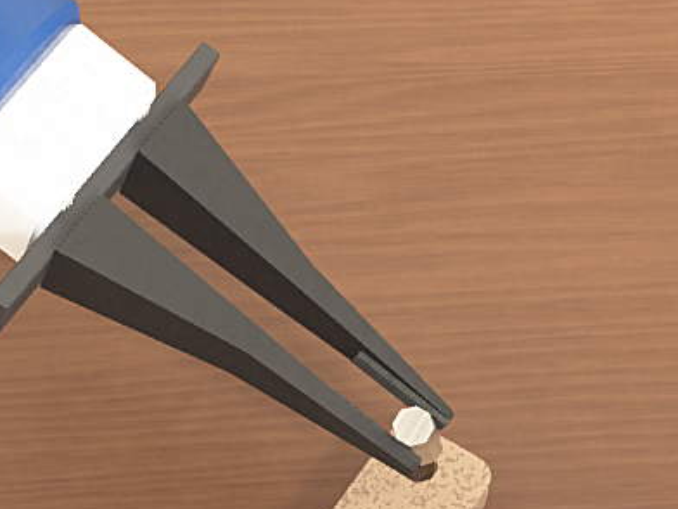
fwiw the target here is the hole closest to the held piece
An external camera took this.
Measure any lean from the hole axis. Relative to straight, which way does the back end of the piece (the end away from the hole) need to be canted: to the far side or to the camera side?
Far side
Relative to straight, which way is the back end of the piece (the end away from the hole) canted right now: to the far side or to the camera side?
Camera side
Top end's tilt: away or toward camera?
toward
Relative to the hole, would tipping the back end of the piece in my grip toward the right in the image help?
Yes
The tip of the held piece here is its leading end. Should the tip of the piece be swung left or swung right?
It should be swung left.
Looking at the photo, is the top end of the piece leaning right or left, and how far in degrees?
Left, 8°
